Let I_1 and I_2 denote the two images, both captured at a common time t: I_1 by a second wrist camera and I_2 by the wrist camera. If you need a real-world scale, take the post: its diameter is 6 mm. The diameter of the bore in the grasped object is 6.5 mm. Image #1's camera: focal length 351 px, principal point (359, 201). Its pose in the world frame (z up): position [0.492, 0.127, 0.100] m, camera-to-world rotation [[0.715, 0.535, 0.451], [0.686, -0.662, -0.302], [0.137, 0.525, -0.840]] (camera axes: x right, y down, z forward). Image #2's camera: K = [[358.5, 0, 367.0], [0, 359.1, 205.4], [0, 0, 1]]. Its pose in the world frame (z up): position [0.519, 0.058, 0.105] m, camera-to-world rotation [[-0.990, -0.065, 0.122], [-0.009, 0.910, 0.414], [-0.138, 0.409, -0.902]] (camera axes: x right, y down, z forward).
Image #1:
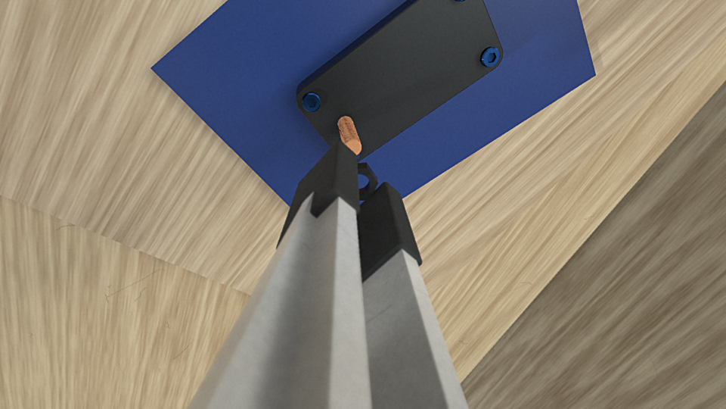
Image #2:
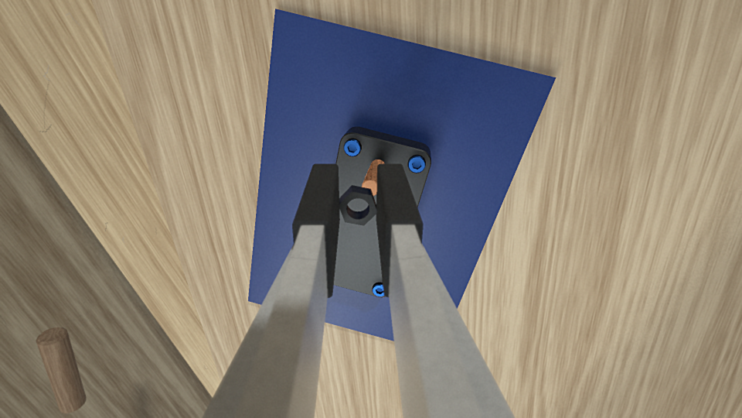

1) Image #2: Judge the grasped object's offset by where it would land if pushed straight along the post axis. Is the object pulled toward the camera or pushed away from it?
pulled
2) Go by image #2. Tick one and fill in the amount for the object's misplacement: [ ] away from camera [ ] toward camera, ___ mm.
Toward camera, 1.6 mm
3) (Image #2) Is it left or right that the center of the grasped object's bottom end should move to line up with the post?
right
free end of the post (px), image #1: (352, 148)
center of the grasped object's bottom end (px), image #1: (358, 178)
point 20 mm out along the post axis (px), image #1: (361, 176)
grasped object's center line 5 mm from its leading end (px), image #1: (358, 185)
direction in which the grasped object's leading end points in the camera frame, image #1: [-0.03, -0.42, 0.91]
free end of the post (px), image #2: (370, 188)
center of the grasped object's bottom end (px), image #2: (358, 201)
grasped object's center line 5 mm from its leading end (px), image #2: (358, 208)
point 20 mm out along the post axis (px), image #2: (360, 214)
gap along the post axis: 16.0 mm
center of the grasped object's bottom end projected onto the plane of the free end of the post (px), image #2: (365, 182)
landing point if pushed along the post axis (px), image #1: (351, 155)
